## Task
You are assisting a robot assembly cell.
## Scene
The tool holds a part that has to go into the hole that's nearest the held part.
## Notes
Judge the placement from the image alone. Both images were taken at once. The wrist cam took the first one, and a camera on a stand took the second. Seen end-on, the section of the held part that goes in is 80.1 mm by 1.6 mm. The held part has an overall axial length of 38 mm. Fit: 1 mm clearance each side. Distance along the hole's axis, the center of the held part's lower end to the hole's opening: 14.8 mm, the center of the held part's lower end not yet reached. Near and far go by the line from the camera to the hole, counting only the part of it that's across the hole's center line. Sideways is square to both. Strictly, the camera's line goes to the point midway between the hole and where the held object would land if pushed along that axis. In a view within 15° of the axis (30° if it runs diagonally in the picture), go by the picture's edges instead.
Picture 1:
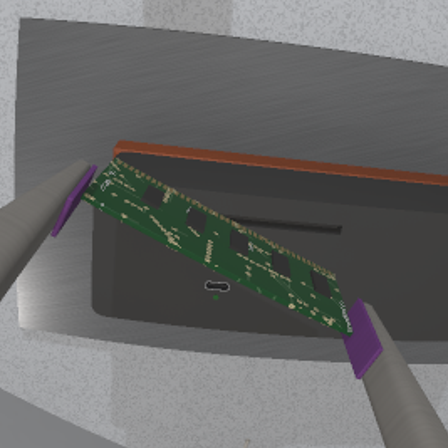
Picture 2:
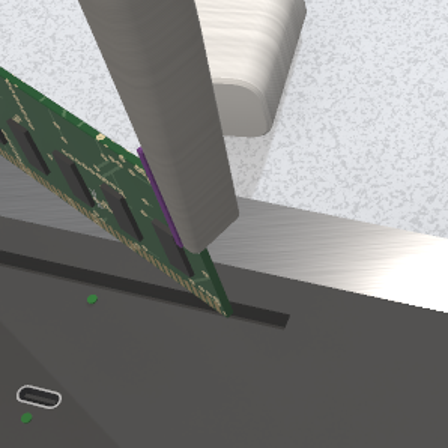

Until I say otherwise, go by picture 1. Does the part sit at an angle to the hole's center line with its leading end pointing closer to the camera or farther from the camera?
Farther
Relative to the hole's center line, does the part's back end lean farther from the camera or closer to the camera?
Closer
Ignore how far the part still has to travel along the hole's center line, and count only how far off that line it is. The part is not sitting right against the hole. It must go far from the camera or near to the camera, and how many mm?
Far from the camera, by 5.9 mm.
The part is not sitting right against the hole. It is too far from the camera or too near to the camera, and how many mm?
Too near to the camera, by 5.9 mm.
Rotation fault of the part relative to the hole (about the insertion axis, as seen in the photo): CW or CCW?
CW
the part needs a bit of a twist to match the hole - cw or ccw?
ccw
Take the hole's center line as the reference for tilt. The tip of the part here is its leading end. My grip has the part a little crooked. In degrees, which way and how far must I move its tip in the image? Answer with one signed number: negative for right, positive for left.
2°
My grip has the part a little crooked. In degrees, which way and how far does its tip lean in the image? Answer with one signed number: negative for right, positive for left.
-2°
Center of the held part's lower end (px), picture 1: [226, 219]
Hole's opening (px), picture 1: [225, 219]
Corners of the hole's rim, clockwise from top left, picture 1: [108, 201], [342, 225], [340, 234], [107, 210]
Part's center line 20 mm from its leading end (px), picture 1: [224, 244]
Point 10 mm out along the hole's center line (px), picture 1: [225, 230]
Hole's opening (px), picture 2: [102, 281]
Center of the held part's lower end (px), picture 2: [93, 217]
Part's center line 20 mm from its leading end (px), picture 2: [59, 152]
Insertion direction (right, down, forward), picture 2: [0.05, 0.66, 0.75]
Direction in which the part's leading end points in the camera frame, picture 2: [0.07, 0.69, 0.72]
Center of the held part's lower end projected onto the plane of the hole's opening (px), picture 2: [114, 257]
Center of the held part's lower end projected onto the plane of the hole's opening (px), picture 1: [226, 203]
